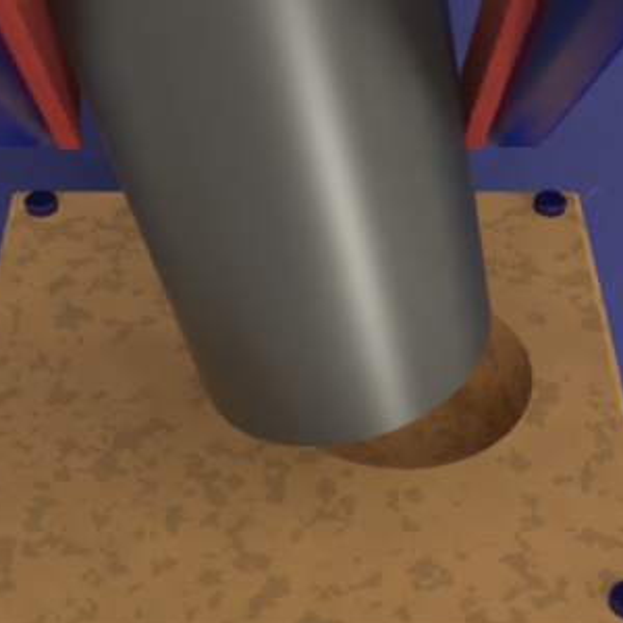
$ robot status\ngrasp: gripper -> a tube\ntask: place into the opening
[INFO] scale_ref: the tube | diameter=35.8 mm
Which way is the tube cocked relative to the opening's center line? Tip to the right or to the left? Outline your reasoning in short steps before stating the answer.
Tip at [343, 338]
30 mm back along its center line: [281, 110]
If it were straight, that would be at [352, 106]
The difference has a component of 71.0 px to the left
At about 9.92 px/mm, that's 71.0 / 9.92 = 7.2 mm
Its rear end leans asin(7.2 / 30) = 14° that way, so its tip points to the right
Answer: Right
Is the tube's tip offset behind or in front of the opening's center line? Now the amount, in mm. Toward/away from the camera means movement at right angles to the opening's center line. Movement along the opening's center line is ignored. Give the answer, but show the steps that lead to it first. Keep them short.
Tip at [343, 338], opening at [397, 369]
Gap along the axis ≈ 12.6 mm
Pushed straight in, it lands at [340, 413]
Its miss has a component of 47.4 px toward the viewer
Scale that way ≈ 5.3 px/mm
Offset = 47.4 / 5.3 = 8.9 mm
Answer: In front, 8.9 mm
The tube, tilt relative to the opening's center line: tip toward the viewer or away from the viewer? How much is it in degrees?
0°
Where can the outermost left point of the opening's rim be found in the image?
[263, 362]
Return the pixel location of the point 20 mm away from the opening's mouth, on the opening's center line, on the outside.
[408, 243]
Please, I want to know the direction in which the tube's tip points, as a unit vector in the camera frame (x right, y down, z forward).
[0.24, 0.58, 0.78]
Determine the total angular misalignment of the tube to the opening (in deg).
14°
